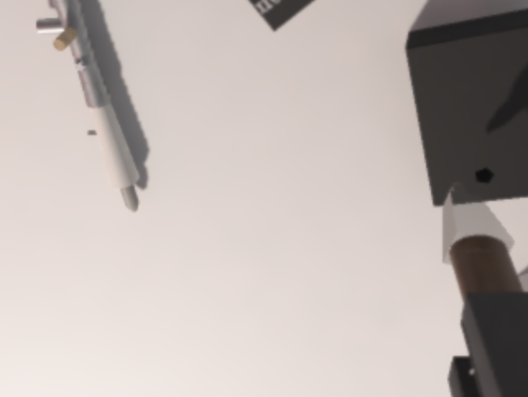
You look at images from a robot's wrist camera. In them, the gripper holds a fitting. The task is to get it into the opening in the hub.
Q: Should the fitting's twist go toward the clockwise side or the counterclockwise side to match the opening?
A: counterclockwise
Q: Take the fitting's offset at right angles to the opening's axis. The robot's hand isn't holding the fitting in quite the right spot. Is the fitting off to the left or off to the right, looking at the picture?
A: It's off to the left.
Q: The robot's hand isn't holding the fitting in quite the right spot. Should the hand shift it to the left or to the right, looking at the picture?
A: It should shift it to the right.
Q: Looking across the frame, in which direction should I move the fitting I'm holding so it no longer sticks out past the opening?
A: To the right.
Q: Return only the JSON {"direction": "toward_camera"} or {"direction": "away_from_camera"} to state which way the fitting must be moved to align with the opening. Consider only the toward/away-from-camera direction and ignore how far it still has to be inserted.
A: {"direction": "away_from_camera"}
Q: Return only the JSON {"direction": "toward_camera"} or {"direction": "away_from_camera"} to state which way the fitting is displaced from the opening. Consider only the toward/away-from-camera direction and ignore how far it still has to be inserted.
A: {"direction": "toward_camera"}
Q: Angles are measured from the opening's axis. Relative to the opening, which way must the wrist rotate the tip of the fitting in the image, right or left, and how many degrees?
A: Right, 13.3 degrees
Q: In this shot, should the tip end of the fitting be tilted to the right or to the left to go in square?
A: It should be tilted to the right.
